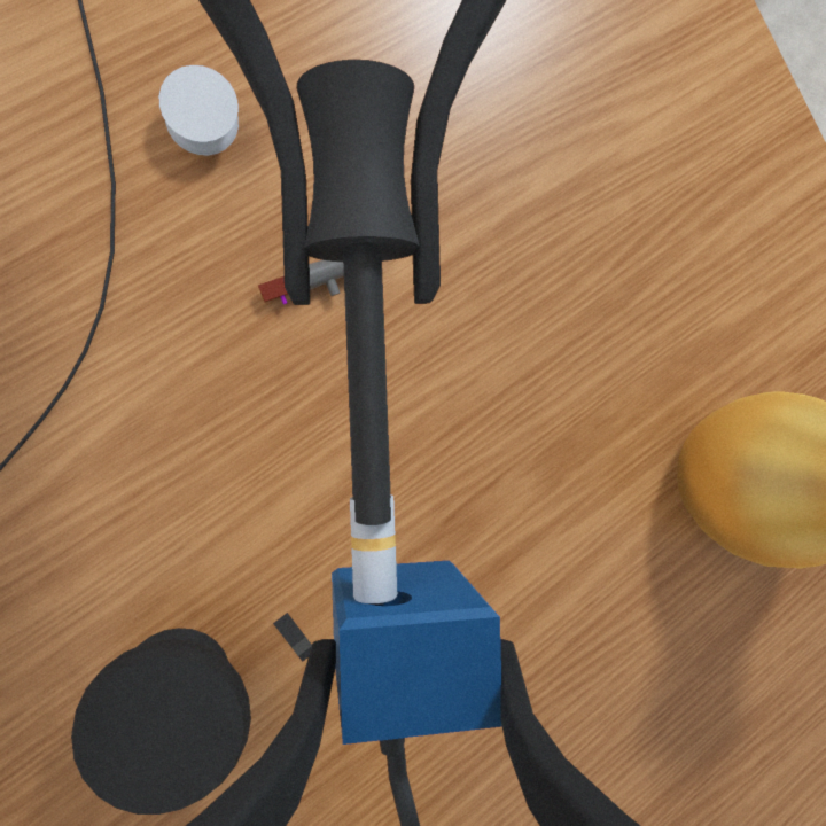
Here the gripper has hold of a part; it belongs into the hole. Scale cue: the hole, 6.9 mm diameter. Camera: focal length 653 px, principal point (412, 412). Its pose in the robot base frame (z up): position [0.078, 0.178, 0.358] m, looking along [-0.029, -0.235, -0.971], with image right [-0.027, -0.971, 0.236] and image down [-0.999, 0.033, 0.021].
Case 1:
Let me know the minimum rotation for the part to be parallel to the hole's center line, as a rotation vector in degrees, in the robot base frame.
[0, 0, -1]
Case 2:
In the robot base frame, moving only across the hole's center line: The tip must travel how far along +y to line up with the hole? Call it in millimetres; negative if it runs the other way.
-2
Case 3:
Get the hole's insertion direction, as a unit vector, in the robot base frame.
[-1.00, 0.00, 0.00]
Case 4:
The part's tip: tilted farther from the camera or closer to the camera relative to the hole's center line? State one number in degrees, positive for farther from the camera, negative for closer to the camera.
0.1
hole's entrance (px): (387, 598)
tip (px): (375, 596)
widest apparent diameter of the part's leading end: 44 px
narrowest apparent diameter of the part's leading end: 13 px
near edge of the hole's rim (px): (388, 606)
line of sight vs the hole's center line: 72.7°
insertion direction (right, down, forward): [0.03, 1.00, 0.03]
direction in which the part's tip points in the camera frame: [0.04, 1.00, 0.03]
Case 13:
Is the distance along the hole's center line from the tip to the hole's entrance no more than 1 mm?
yes
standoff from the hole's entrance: 0 mm
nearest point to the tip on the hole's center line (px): (387, 597)
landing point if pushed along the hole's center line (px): (375, 598)
